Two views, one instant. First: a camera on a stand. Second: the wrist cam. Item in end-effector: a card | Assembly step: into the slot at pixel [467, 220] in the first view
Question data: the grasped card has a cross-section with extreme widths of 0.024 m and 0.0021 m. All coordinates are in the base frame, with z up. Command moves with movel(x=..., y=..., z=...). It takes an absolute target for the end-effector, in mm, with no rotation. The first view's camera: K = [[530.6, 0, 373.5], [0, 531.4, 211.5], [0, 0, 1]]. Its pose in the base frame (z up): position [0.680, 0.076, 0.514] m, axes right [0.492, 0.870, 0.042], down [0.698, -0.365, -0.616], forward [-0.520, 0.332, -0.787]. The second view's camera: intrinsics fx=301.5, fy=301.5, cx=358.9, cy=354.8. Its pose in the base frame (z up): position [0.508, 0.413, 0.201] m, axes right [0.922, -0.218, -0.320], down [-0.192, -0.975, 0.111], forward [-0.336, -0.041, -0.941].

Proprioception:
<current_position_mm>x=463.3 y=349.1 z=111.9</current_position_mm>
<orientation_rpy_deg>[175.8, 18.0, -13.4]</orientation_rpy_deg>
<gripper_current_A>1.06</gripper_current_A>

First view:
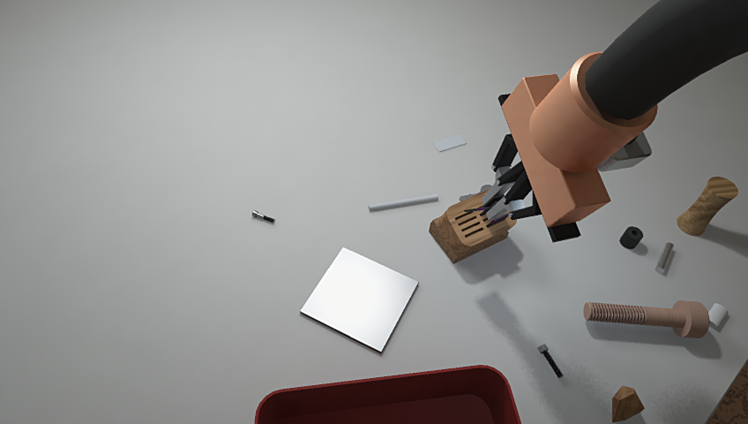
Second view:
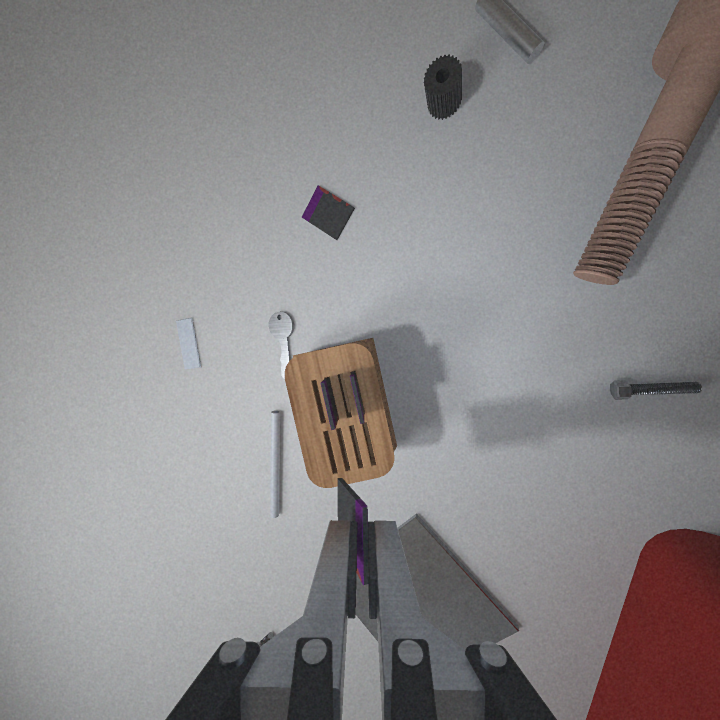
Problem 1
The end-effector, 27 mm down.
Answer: movel(x=463.3, y=349.1, z=84.9)

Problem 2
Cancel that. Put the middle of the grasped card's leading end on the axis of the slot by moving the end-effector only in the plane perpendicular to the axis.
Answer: movel(x=464.2, y=358.8, z=111.6)
